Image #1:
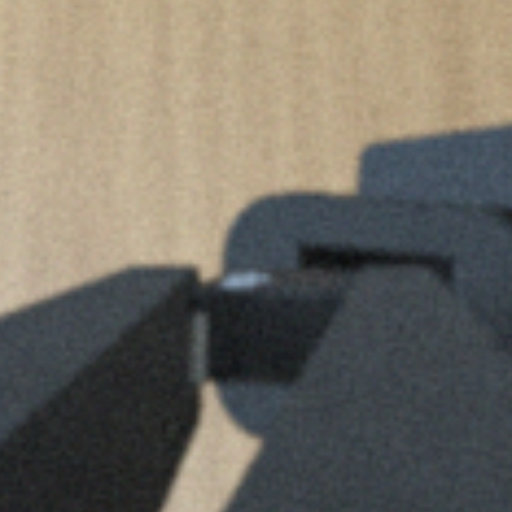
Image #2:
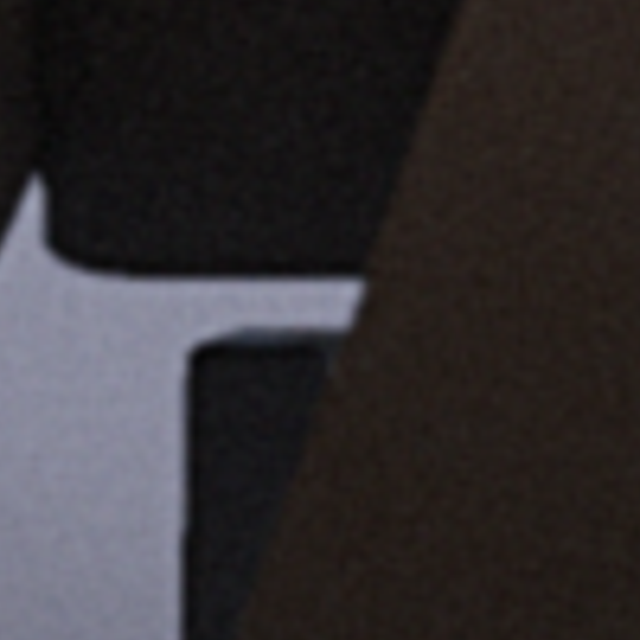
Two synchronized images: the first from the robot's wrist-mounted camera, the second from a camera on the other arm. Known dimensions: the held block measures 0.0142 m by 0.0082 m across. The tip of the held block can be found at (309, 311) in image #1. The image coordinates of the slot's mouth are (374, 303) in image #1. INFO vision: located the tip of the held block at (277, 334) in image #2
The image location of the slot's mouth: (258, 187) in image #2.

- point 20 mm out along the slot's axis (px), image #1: (294, 314)
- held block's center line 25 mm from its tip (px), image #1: (277, 333)
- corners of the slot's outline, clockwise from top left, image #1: (303, 246), (454, 258), (448, 361), (296, 347)
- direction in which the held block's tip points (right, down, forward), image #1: [-0.02, -0.01, 1.00]
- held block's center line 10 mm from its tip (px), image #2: (274, 505)
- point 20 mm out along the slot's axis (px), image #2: (266, 510)
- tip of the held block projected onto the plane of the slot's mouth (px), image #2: (273, 173)
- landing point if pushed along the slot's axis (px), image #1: (349, 306)
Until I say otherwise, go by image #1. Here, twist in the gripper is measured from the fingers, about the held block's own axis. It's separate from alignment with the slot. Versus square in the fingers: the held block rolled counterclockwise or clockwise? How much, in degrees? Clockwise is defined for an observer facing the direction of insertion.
0°
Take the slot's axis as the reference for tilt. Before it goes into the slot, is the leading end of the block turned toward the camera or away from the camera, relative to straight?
away
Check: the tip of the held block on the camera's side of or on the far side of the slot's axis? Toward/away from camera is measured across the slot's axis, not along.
far side
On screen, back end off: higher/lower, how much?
Lower, 3°
